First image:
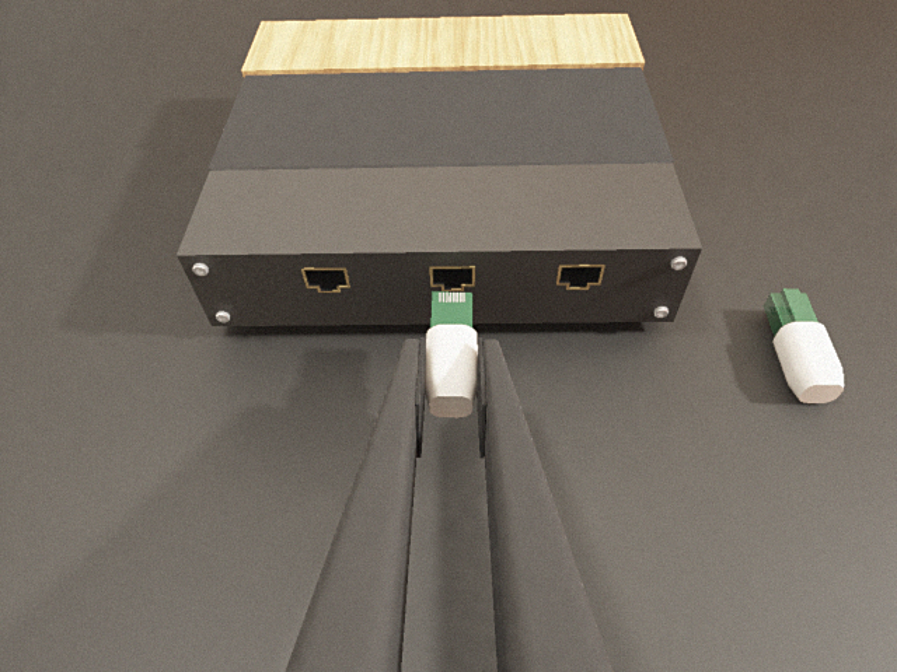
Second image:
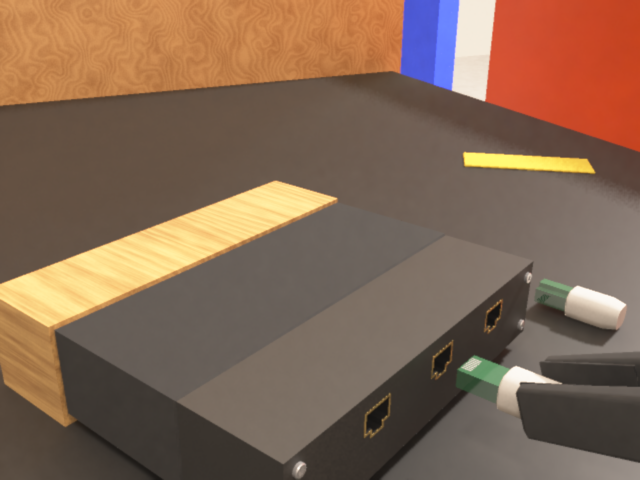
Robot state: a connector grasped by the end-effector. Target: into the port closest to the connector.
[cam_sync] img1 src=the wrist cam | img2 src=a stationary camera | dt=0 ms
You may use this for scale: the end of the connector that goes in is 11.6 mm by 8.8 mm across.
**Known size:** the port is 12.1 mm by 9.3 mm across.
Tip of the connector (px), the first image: [452, 299]
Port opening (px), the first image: [452, 276]
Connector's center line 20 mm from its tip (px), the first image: [451, 352]
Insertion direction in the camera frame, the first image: [0.01, -0.78, 0.62]
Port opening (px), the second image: [442, 359]
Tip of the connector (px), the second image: [464, 370]
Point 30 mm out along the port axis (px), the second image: [525, 393]
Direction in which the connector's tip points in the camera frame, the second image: [-0.78, -0.25, 0.58]
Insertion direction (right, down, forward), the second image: [-0.78, -0.26, 0.57]
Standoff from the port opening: 8.6 mm
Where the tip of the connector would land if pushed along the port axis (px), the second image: [441, 361]
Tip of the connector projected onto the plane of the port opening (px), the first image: [452, 278]
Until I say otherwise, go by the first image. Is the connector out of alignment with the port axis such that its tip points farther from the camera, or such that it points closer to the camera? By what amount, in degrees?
0.6° farther
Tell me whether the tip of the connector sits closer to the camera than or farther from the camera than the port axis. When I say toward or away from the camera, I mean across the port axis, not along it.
Farther
